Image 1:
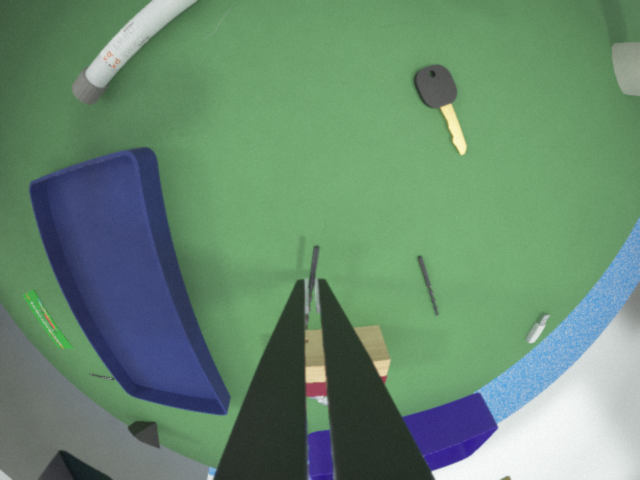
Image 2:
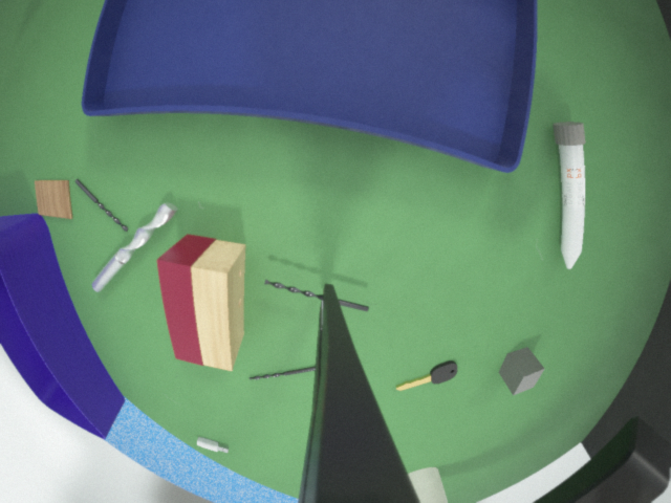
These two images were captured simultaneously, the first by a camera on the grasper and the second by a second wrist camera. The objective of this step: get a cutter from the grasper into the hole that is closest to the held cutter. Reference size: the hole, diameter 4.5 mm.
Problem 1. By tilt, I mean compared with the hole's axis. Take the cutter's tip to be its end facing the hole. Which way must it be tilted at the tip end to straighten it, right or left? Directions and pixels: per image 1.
right
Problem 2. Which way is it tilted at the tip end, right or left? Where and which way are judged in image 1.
left
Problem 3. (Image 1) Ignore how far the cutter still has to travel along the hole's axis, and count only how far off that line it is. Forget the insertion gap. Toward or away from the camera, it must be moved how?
Away from the camera
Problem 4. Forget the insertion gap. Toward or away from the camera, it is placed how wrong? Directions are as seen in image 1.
Too much toward the camera
